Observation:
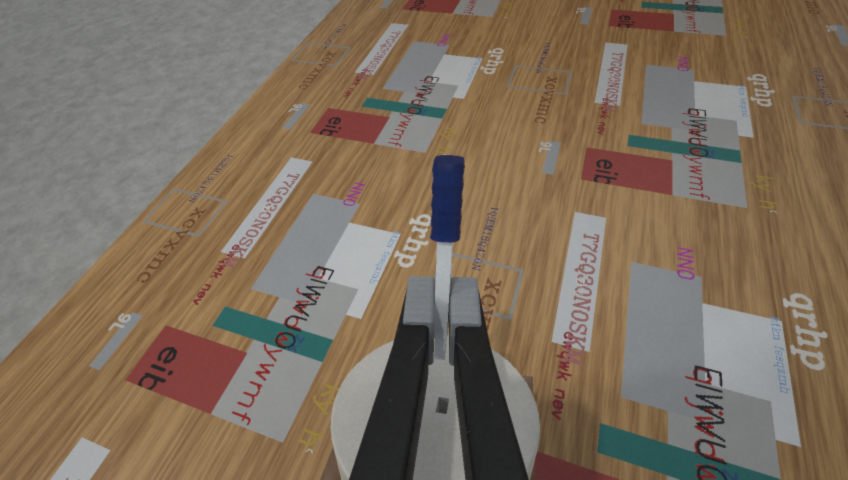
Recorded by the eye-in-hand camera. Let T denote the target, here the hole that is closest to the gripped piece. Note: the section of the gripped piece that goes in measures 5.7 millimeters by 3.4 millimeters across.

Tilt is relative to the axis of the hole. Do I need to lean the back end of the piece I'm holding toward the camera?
Yes.

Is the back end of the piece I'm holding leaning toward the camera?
No.

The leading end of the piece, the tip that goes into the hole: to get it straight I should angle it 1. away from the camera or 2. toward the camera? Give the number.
1

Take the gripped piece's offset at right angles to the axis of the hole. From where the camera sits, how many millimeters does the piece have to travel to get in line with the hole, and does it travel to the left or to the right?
1 mm, to the right

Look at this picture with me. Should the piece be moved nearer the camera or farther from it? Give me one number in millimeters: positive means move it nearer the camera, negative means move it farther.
+5 mm
